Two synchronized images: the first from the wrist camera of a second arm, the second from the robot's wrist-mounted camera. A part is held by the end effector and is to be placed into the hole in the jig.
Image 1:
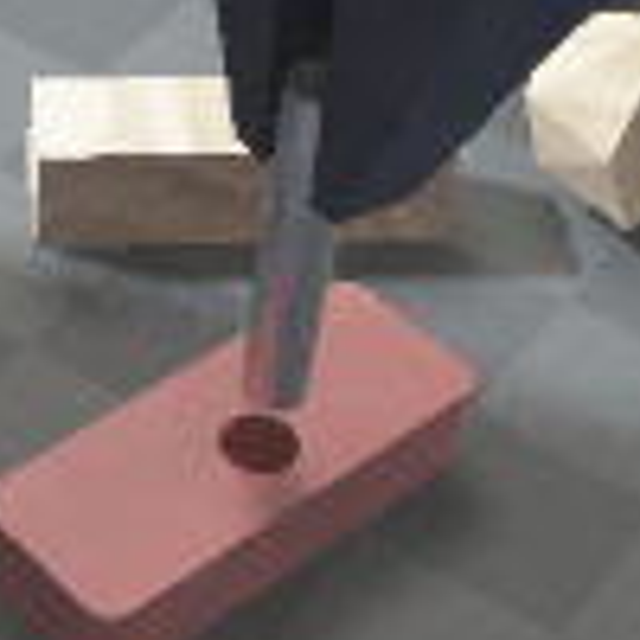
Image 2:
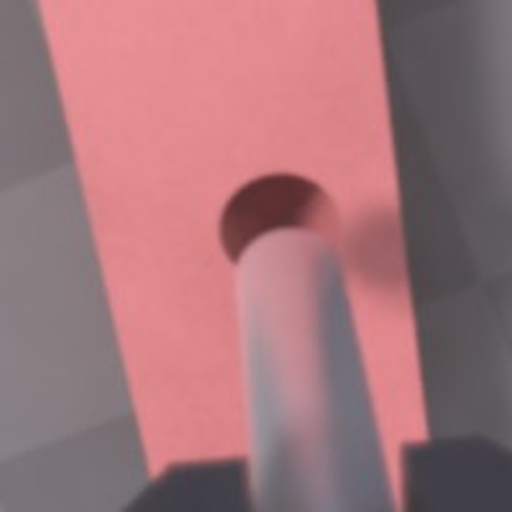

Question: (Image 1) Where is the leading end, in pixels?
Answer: (273,387)
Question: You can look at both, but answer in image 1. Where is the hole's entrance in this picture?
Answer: (258,443)
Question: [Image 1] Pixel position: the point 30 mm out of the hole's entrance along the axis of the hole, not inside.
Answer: (286,279)
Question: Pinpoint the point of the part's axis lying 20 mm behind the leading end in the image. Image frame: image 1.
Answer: (292,275)
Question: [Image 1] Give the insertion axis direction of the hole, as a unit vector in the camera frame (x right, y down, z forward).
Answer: [0.00, 0.67, 0.74]
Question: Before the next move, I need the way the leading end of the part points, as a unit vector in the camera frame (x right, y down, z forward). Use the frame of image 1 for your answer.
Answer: [0.00, 0.67, 0.74]
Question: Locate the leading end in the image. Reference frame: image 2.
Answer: (289,276)
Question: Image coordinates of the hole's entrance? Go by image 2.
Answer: (279,228)
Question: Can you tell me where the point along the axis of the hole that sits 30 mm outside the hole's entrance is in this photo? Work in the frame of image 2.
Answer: (306,415)
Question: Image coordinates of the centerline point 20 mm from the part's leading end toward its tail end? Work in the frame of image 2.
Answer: (310,411)
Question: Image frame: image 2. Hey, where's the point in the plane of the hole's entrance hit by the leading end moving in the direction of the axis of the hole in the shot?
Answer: (281,220)
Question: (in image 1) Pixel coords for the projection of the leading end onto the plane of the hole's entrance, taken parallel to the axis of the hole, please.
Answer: (264,442)
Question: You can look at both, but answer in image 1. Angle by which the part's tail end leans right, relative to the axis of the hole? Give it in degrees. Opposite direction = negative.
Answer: 0
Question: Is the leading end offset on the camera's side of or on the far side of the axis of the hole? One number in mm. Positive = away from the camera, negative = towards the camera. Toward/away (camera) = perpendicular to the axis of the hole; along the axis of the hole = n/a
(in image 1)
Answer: +0.4
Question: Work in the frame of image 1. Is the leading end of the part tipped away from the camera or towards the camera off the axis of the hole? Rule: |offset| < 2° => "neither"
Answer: neither
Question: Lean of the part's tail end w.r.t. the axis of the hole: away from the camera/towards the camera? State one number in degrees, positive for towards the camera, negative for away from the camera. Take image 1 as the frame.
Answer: 0
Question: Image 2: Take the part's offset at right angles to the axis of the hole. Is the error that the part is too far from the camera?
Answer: No
